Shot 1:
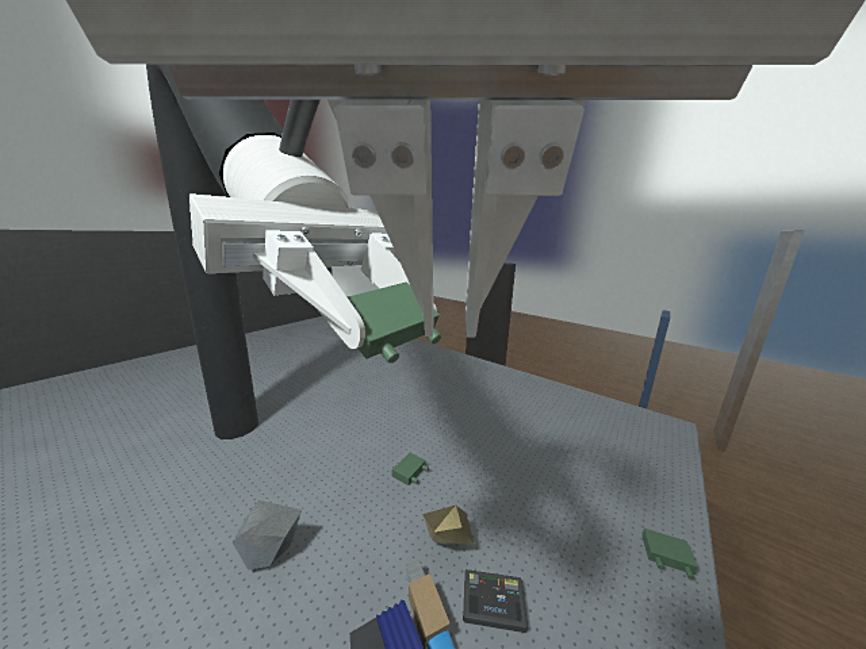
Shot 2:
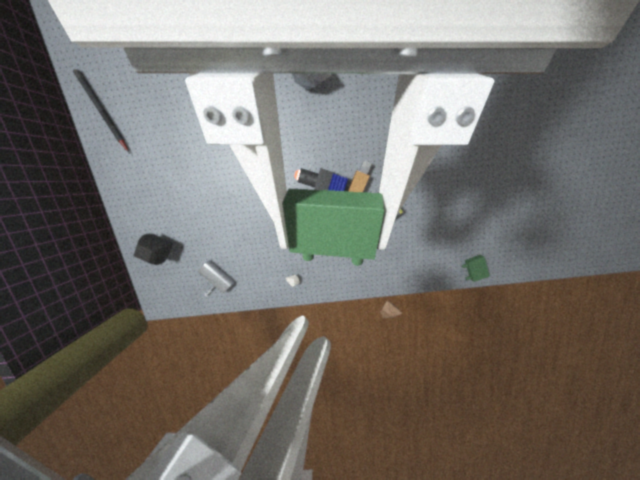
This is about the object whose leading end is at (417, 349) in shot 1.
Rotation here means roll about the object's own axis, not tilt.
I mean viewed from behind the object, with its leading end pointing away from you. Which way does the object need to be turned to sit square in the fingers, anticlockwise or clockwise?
anticlockwise

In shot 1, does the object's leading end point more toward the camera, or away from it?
toward
